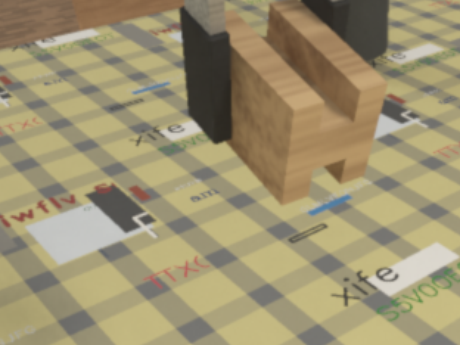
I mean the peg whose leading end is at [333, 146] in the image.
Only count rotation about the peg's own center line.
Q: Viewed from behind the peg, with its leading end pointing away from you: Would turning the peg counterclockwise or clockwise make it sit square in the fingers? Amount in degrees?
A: Clockwise, 3 degrees
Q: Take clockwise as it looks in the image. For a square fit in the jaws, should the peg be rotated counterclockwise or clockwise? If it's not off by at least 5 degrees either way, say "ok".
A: ok
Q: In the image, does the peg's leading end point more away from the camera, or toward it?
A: Toward
